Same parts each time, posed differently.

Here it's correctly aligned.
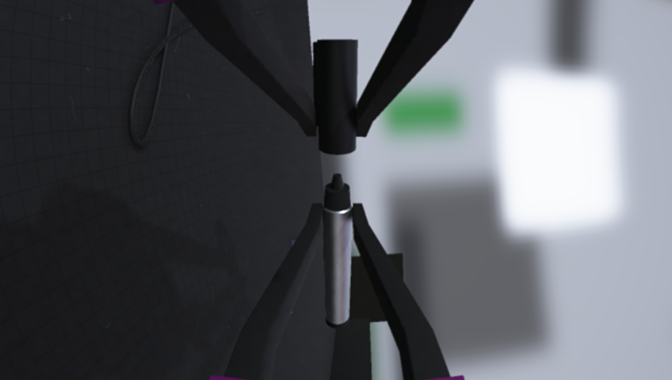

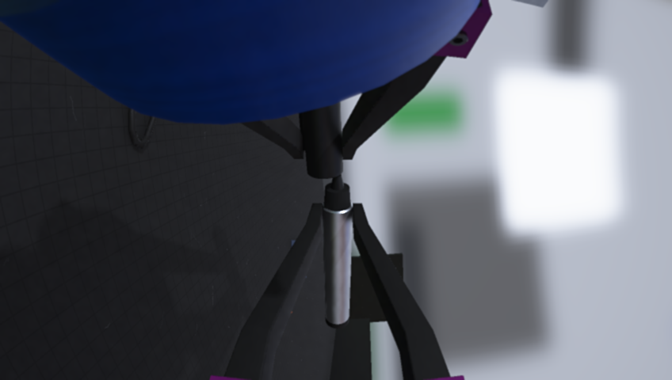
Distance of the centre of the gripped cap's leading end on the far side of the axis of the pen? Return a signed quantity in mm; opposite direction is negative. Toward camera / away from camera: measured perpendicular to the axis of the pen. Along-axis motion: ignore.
1
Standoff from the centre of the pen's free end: 2 mm

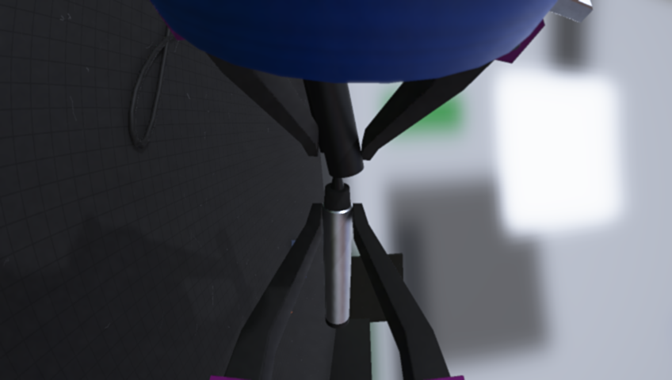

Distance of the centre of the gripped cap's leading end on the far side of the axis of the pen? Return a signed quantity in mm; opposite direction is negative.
2
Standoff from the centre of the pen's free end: 2 mm

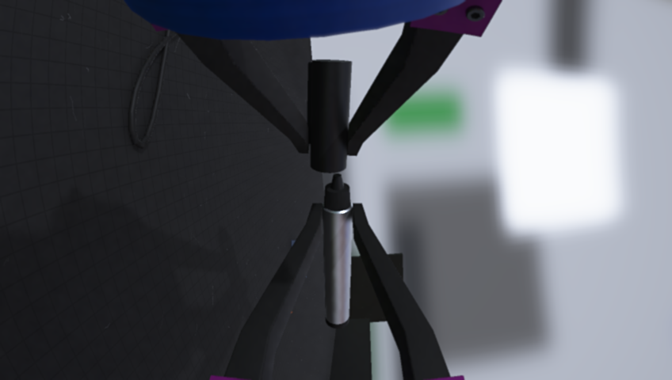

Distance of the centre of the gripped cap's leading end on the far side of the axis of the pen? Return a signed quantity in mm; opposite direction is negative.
1
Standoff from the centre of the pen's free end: 4 mm

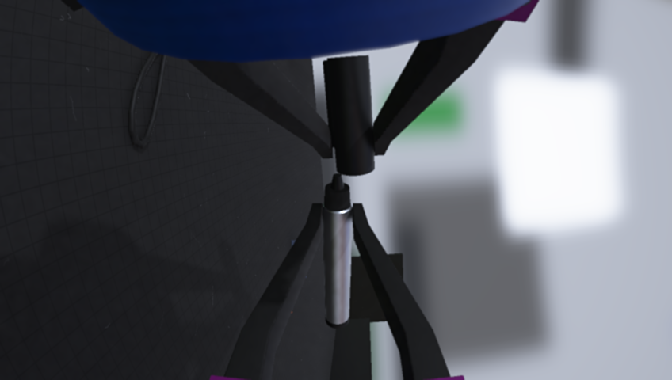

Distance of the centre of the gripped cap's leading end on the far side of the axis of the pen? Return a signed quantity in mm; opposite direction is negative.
-9
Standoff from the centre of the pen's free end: 7 mm

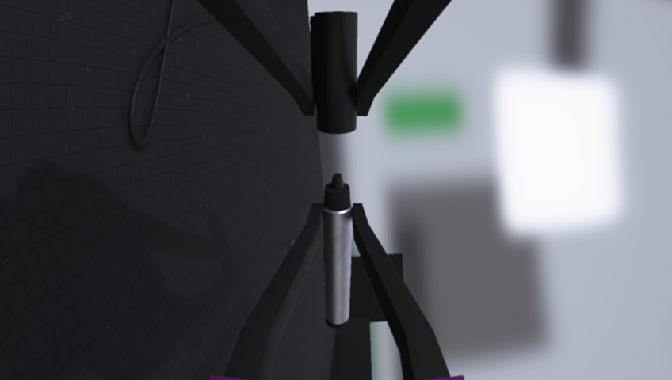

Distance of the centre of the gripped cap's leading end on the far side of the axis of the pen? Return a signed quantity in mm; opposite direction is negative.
-6
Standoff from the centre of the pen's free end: 27 mm

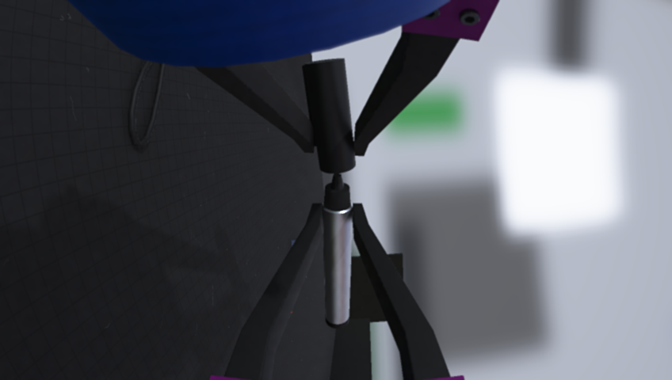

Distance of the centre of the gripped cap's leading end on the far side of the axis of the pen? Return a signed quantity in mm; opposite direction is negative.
0
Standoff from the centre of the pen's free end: 5 mm

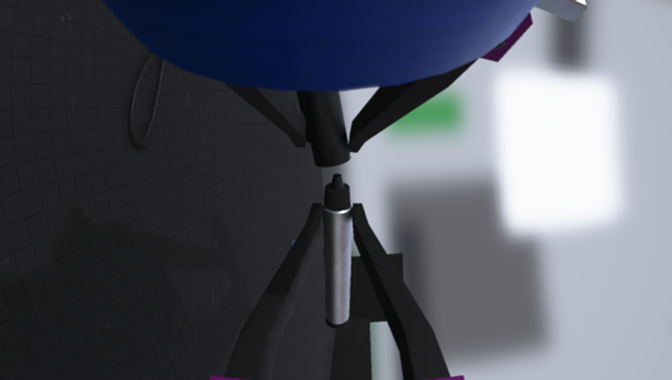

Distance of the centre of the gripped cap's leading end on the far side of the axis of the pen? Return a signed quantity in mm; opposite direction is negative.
1
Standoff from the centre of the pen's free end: 8 mm
